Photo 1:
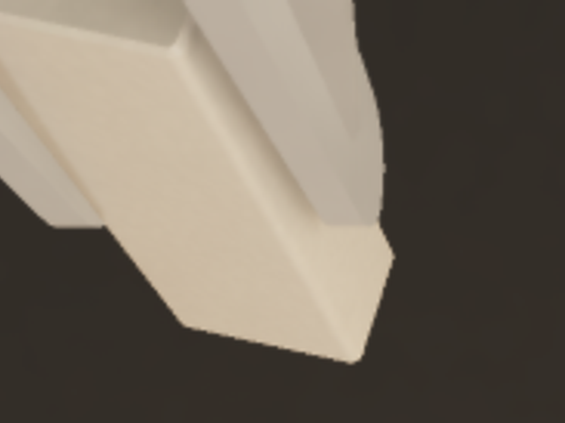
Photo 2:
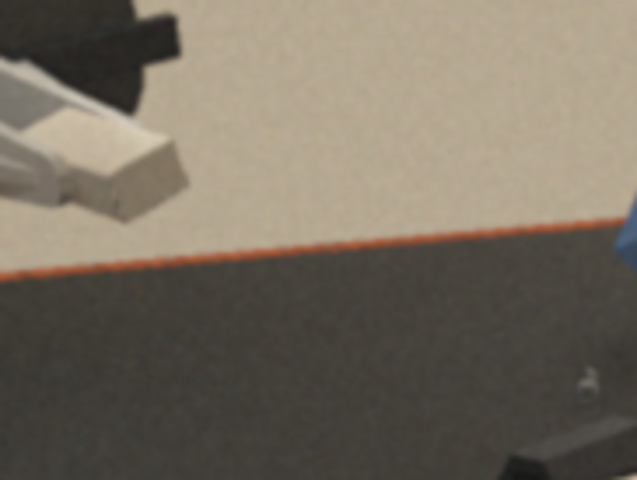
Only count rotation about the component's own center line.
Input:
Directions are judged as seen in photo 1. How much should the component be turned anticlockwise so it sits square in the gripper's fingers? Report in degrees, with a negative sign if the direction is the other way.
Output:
13.2

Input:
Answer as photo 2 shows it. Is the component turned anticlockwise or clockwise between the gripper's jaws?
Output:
anticlockwise

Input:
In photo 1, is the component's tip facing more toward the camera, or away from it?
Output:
away

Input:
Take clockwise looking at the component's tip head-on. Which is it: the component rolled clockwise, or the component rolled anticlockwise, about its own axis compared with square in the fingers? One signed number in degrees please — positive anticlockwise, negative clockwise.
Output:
13.2
